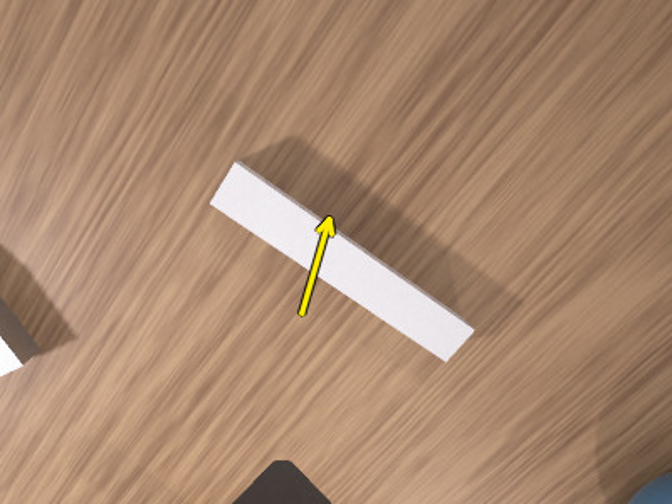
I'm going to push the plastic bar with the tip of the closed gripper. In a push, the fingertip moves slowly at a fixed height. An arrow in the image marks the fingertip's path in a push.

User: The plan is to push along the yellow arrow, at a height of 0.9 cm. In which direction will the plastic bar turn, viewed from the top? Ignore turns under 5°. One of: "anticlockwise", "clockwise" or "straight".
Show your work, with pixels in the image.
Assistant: The push goes from (301, 314) to (329, 219).
In the image, it goes mostly up.
The center of mass is at (346, 265).
The push's line passes left of the center of mass.
Pushing up, left of the center of mass, turns it clockwise.
Answer: clockwise
